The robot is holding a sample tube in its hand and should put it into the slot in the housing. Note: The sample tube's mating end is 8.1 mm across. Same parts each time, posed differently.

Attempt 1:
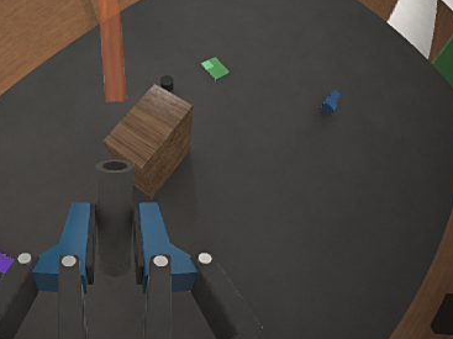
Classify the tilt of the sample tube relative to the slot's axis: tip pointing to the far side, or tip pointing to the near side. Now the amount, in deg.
5° to the near side
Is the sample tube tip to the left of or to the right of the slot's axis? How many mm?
0 mm
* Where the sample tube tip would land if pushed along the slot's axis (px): [115, 166]
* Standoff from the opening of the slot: 26 mm

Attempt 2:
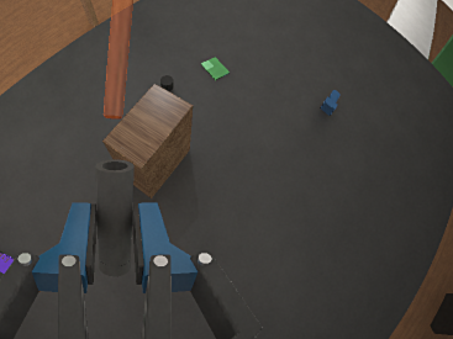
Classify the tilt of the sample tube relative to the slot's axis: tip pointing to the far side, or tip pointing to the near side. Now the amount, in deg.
2° to the far side
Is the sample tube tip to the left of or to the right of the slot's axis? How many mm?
1 mm left
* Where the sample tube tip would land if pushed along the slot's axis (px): [113, 160]
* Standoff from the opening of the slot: 19 mm

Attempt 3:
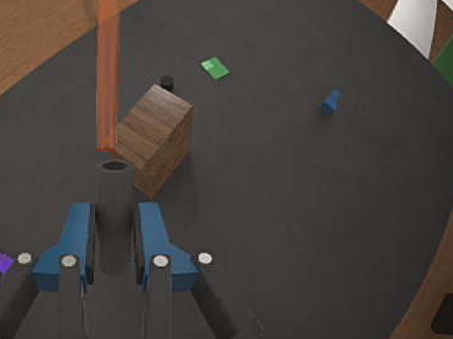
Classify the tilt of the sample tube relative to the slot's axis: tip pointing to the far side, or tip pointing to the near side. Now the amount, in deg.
5° to the near side
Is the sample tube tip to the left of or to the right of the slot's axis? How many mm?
3 mm left
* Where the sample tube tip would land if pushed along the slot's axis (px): [106, 168]
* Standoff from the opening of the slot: 8 mm

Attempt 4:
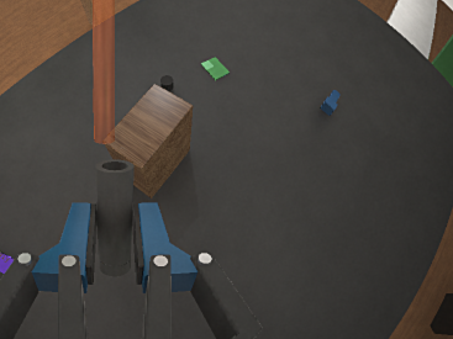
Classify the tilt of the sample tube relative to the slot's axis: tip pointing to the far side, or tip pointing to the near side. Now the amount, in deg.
0°
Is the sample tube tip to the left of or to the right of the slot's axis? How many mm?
4 mm left
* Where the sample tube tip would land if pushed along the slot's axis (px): [104, 168]
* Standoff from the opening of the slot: 11 mm

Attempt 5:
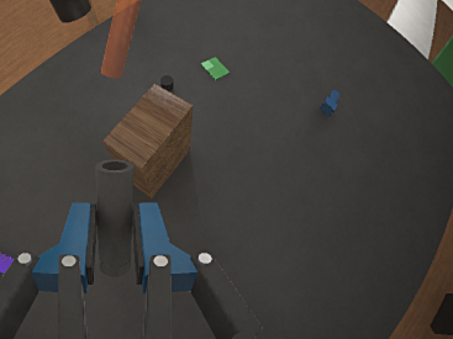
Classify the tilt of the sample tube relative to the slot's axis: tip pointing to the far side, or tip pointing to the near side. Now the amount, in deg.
18° to the far side
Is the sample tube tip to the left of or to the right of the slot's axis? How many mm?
1 mm left
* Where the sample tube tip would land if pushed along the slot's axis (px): [111, 166]
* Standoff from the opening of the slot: 37 mm

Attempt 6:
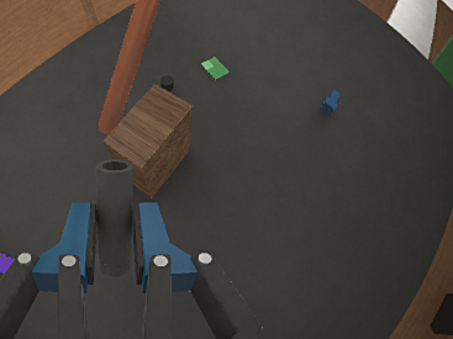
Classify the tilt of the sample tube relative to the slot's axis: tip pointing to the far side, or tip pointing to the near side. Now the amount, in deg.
20° to the far side
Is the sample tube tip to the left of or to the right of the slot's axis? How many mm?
3 mm left
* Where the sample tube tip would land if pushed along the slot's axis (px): [107, 158]
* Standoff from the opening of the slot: 13 mm

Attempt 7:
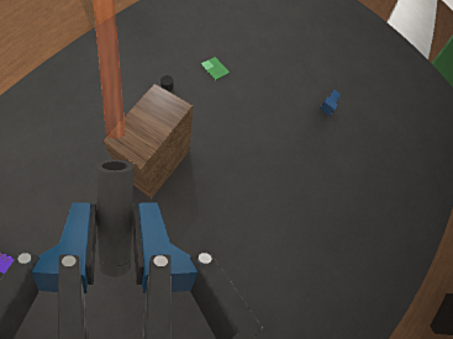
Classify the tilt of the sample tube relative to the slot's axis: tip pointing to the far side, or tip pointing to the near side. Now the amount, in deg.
3° to the far side
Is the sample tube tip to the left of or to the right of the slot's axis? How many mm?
0 mm
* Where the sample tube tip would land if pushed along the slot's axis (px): [115, 160]
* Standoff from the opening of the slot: 11 mm

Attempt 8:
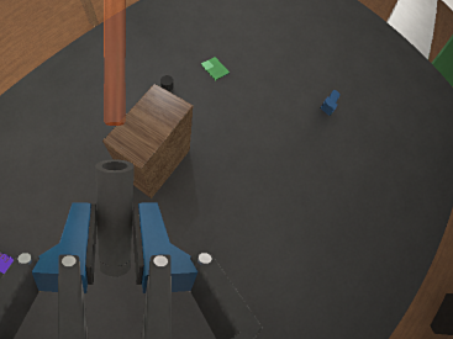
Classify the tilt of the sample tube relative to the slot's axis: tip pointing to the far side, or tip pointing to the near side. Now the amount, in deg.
0°
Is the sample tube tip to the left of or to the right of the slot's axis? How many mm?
0 mm
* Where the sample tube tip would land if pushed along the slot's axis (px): [114, 165]
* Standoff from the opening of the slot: 17 mm
